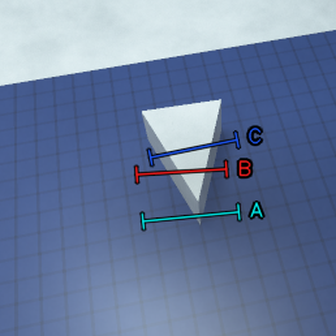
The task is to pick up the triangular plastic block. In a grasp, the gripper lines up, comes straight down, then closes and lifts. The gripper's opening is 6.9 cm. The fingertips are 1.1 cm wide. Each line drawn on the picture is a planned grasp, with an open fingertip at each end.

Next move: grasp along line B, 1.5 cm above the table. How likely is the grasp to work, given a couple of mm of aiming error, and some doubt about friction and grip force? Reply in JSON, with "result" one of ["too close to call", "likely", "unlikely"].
{"result": "likely"}
